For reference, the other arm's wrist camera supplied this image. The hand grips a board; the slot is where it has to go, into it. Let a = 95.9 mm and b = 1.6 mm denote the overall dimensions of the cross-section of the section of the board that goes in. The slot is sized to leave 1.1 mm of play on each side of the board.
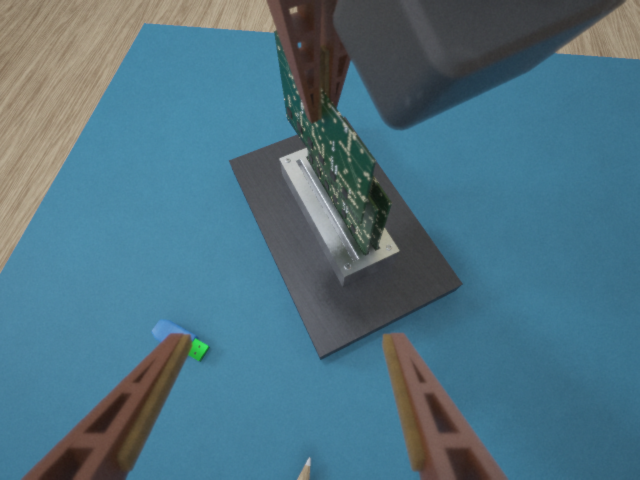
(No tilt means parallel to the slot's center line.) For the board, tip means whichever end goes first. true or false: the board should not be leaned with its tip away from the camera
true
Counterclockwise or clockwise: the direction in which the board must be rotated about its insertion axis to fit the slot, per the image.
clockwise
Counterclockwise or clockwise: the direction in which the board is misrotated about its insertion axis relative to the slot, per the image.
counterclockwise
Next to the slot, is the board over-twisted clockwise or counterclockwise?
counterclockwise
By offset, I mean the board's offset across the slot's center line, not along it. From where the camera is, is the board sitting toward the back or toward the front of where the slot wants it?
back
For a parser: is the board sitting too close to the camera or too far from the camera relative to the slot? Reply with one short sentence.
It is too far from the camera.
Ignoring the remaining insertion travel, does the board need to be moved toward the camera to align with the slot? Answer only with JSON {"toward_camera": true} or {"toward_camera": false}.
{"toward_camera": true}
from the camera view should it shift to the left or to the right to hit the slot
to the right
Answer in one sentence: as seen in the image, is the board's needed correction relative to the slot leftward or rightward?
Its needed correction is rightward.
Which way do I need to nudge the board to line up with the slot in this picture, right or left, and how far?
Right, 2 mm
